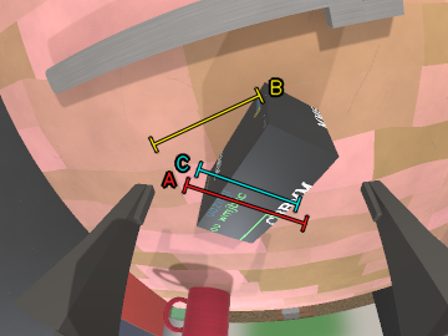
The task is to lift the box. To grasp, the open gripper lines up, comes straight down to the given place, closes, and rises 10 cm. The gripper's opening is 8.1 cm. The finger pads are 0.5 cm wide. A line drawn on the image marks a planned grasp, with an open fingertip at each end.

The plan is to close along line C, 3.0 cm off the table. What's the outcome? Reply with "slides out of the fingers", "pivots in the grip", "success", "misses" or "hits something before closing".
success
